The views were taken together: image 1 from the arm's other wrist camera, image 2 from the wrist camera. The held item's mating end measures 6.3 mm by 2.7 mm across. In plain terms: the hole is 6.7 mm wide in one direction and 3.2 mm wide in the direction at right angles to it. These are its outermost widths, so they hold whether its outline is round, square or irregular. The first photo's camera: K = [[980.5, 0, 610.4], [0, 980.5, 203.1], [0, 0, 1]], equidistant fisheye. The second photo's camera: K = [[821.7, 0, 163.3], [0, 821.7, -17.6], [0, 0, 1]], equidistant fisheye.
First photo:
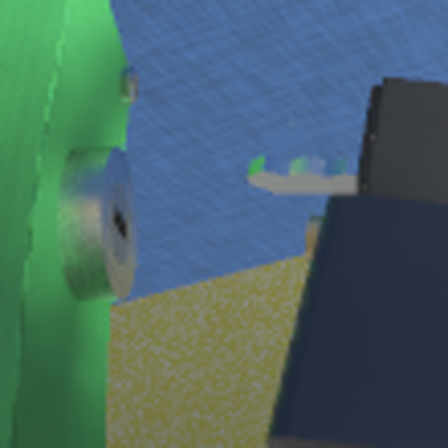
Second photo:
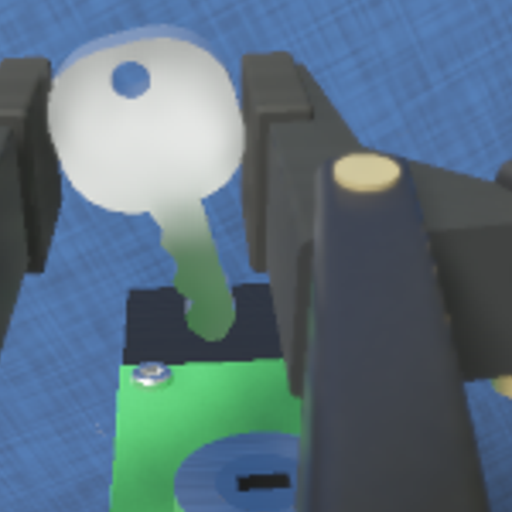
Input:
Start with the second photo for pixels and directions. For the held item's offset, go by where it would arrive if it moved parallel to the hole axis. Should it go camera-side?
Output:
Yes.
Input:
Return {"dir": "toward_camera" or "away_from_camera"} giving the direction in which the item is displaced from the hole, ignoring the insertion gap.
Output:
{"dir": "away_from_camera"}
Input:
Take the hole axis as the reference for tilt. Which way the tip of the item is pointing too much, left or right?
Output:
It points too much to the right.
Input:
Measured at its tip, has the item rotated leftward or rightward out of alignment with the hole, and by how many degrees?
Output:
Rightward, 13°
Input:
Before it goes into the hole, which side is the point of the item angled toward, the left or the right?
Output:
It's angled toward the right.
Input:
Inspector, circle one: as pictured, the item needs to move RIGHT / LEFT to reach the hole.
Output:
Right
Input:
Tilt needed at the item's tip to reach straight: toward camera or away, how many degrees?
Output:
Toward, 13°
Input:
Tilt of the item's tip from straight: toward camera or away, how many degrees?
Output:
Away, 13°
